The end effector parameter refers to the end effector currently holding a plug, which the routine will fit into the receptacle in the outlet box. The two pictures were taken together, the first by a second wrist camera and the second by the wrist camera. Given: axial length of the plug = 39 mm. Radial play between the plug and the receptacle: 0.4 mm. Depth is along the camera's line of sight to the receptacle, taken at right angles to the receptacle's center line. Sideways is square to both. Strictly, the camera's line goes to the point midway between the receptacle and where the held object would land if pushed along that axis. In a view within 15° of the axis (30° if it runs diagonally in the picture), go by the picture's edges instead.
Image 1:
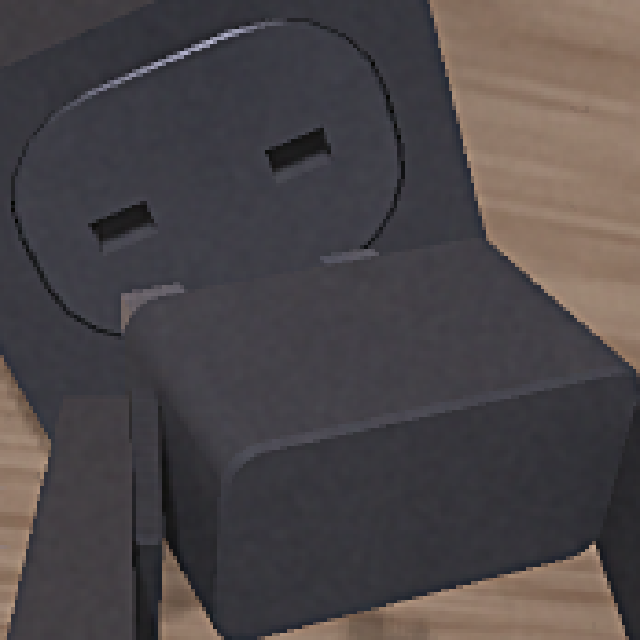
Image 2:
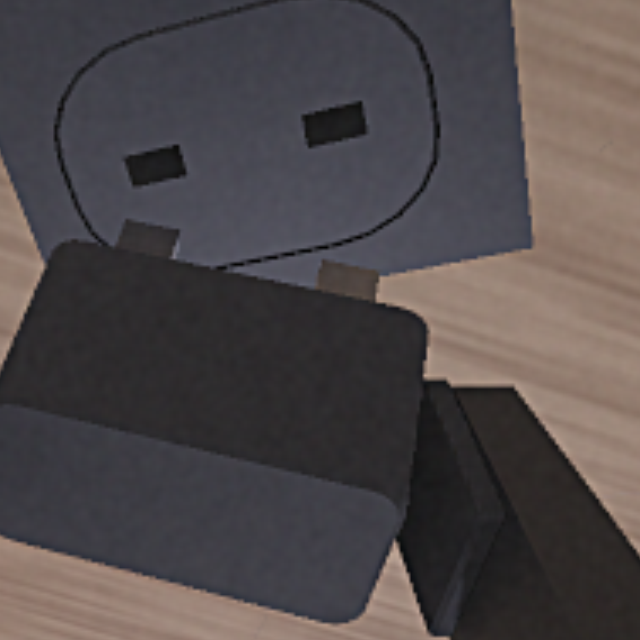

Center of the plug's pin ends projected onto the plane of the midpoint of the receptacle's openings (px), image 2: (245, 152)
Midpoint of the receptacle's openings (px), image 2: (242, 146)
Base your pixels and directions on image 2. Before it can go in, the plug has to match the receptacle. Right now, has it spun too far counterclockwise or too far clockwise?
clockwise
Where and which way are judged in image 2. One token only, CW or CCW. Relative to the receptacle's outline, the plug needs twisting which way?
CCW
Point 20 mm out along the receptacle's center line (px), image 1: (248, 287)
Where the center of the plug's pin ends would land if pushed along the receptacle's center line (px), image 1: (207, 185)
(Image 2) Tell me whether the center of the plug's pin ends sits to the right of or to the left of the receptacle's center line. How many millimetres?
0.3 mm right
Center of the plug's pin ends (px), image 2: (248, 255)
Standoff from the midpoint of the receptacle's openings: 20.8 mm
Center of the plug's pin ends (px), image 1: (246, 284)
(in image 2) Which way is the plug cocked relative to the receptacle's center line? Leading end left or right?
Right
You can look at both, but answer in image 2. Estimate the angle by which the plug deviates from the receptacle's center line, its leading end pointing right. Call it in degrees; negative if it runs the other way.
10.8
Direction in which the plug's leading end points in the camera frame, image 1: [-0.33, -0.57, 0.75]
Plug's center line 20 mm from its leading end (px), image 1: (330, 386)
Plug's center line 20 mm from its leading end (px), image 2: (214, 377)
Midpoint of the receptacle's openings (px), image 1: (211, 192)
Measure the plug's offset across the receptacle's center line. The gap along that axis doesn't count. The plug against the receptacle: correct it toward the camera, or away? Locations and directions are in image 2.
toward the camera
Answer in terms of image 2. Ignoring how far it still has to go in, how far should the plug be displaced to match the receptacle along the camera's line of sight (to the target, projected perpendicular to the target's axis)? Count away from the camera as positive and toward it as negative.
-1.0 mm
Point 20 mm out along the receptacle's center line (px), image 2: (245, 244)
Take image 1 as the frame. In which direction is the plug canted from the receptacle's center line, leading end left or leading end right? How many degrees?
10.9 degrees left
